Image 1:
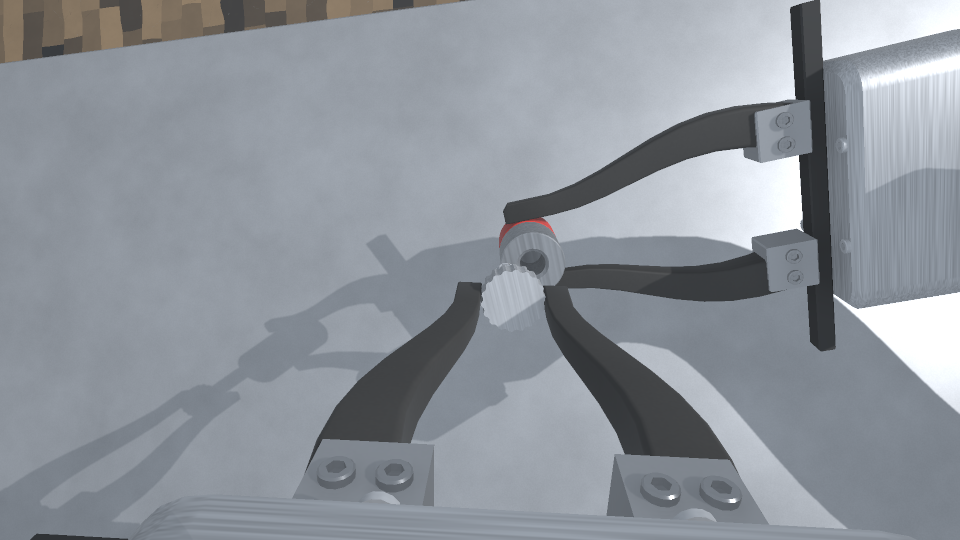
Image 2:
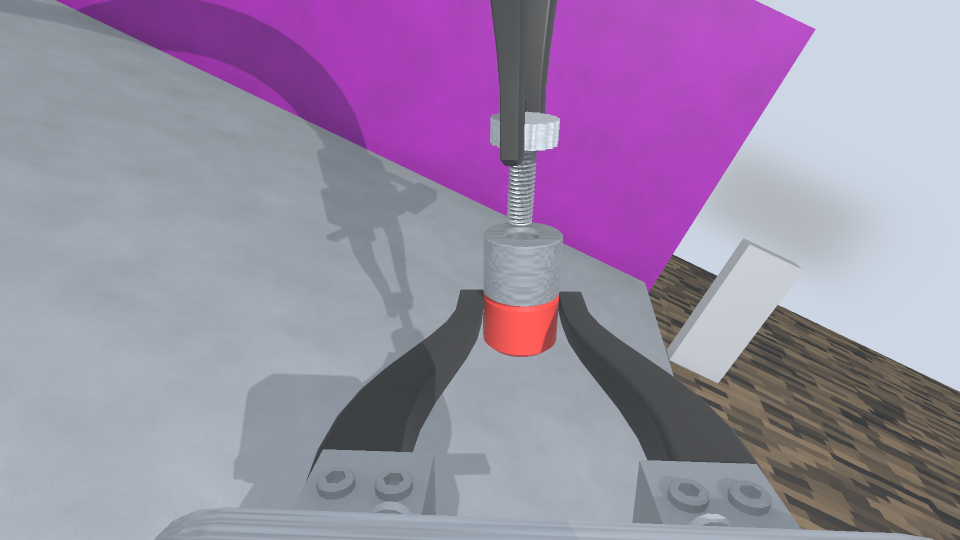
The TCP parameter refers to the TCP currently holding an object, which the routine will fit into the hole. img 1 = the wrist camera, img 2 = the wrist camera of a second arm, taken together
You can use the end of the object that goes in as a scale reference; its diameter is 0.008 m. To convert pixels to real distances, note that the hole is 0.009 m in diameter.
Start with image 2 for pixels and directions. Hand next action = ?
Tilt the object's rear end 3° to the far side, pivoting on its tip. Move the object 1.2 mm right and 9.8 mm to the near side. Then guide it straight in.
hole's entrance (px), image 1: x=532, y=264
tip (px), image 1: x=505, y=273
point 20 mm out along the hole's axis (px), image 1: x=537, y=282
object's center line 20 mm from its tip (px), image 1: x=510, y=290
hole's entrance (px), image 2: x=523, y=233
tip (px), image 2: x=519, y=221
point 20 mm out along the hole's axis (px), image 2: x=525, y=163
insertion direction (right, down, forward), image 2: [0.00, 0.92, 0.39]
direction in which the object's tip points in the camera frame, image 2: [-0.02, 0.90, 0.44]
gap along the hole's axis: 0.4 mm
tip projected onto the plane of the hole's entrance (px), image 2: x=519, y=222
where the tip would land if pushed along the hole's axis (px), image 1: x=505, y=272
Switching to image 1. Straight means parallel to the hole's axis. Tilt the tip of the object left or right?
Right
